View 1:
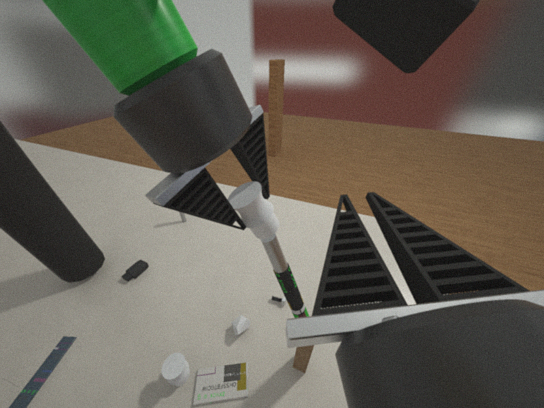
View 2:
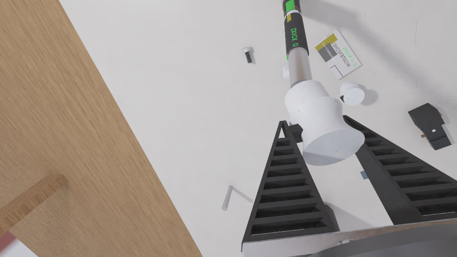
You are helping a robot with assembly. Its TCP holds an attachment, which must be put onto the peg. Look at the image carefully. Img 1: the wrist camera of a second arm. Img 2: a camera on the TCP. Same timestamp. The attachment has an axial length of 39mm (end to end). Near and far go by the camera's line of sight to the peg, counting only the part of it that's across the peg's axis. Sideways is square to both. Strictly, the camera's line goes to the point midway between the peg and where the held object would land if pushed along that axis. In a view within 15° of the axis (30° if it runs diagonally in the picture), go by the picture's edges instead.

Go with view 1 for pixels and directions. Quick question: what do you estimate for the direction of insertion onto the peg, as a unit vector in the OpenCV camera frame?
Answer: [0.32, 0.84, 0.44]
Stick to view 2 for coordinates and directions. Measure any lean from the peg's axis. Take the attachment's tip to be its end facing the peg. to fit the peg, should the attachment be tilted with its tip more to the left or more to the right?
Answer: right
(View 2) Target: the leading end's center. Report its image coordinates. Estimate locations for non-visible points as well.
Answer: [304, 96]
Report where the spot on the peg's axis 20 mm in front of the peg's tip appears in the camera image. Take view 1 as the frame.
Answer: [260, 218]
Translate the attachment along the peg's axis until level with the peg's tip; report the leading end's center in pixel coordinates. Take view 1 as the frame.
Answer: [270, 237]
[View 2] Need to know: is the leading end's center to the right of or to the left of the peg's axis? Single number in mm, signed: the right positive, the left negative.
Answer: 0.7
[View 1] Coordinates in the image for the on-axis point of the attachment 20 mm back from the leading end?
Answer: [255, 212]
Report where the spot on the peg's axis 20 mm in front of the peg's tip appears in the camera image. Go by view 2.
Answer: [304, 111]
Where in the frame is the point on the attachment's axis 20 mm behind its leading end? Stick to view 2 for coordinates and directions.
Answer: [316, 120]
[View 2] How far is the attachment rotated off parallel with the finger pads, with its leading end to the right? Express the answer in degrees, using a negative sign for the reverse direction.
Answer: 0
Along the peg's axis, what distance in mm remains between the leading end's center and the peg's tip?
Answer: 10.3 mm
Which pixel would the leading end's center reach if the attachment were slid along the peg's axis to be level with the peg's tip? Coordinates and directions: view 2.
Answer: [302, 85]
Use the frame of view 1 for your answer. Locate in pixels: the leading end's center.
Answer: [266, 227]
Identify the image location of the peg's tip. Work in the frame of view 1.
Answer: [268, 236]
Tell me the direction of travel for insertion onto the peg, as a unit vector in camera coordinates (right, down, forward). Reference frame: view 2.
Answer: [0.13, -0.78, 0.62]
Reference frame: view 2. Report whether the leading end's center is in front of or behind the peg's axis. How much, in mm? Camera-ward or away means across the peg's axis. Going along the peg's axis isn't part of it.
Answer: 2.6 mm in front
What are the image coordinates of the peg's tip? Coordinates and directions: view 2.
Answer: [301, 88]
